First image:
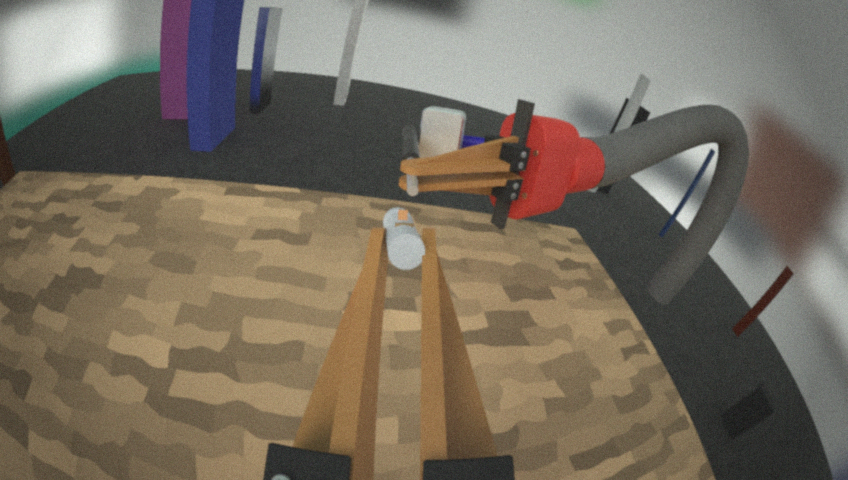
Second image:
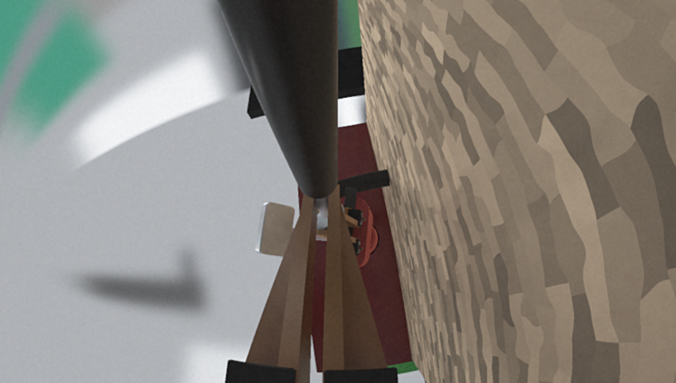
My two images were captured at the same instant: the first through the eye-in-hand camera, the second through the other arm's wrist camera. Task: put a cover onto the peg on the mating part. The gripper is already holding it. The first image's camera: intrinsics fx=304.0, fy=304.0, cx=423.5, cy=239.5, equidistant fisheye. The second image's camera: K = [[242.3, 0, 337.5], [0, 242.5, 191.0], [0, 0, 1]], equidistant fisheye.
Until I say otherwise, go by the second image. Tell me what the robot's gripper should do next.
Tilt the cover's rear end 19° right and 3° toward the top of the picture, pivoting on its leading end. Shift the cover 4.7 mm left and 7.1 mm toward the bottom of the picture. Then push it straight on.

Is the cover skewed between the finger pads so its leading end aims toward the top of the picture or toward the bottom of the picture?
Up
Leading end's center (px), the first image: (397,221)
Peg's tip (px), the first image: (412,190)
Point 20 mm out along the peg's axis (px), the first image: (413,207)
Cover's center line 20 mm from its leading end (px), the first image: (400,231)
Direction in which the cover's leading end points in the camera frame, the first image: [-0.14, -0.24, 0.96]
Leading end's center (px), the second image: (335,210)
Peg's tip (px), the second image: (325,212)
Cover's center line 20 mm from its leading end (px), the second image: (326,217)
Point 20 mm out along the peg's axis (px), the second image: (327,219)
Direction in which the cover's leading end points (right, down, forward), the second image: [0.32, -0.32, -0.89]
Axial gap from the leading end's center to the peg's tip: 25.9 mm
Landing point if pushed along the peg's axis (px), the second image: (334,199)
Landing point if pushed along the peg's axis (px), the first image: (398,197)
